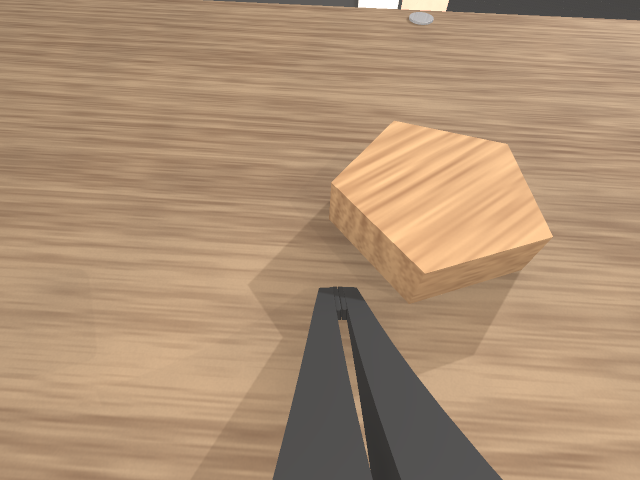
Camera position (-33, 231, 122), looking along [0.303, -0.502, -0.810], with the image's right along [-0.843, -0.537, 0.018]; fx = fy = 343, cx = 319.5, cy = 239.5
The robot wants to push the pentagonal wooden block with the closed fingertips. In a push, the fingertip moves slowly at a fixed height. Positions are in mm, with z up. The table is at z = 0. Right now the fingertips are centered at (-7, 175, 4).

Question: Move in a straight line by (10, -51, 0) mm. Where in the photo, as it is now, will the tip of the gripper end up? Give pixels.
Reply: (375, 198)

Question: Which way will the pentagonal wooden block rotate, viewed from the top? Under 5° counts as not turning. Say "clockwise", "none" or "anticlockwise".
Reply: clockwise

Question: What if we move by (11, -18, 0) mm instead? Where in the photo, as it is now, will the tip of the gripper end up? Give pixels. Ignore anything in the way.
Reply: (336, 245)

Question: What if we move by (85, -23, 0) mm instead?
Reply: (211, 171)
